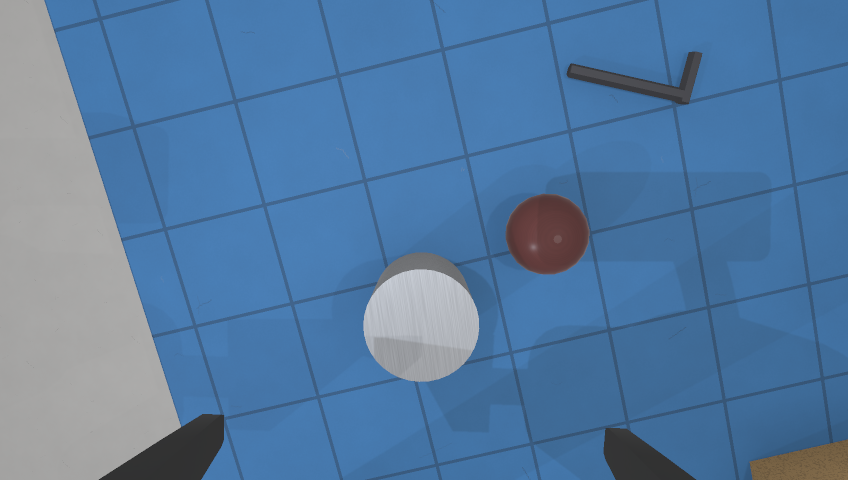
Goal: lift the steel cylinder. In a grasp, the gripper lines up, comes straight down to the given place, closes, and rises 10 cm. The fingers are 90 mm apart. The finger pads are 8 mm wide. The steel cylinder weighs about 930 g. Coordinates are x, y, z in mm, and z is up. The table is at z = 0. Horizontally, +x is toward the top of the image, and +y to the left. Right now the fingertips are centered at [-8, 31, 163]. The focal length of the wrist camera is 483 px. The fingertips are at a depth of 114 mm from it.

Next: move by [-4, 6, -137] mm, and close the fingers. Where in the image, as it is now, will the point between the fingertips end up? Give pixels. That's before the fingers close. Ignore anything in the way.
[408, 302]

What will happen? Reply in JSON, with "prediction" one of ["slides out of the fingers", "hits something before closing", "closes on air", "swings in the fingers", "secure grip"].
{"prediction": "secure grip"}

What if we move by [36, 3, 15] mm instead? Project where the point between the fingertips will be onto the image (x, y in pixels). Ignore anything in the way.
[395, 298]

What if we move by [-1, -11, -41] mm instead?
[450, 370]

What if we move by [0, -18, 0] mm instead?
[491, 433]

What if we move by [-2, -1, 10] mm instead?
[418, 466]

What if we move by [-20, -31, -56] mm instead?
[504, 405]
